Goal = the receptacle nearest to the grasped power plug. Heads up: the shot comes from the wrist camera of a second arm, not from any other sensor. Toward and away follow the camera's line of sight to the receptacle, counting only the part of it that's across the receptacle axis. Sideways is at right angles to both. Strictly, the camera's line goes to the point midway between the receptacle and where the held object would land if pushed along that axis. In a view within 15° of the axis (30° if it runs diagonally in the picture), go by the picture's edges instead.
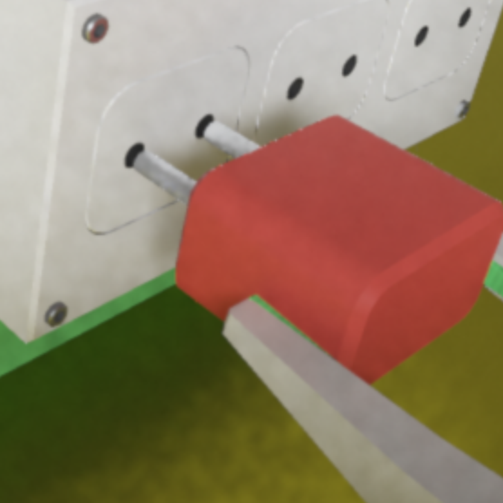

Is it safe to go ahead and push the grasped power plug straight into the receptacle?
Yes. It's lined up and straight, so guide it straight in.

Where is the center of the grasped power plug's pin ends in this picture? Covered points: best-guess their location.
(176, 144)

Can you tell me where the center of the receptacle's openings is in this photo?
(170, 140)

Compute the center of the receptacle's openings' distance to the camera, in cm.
20.4 cm

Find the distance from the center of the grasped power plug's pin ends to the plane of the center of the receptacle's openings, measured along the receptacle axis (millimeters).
1.4 mm

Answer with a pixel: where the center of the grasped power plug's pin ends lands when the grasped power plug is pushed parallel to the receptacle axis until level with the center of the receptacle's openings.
(171, 141)

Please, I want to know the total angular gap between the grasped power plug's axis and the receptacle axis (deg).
0°
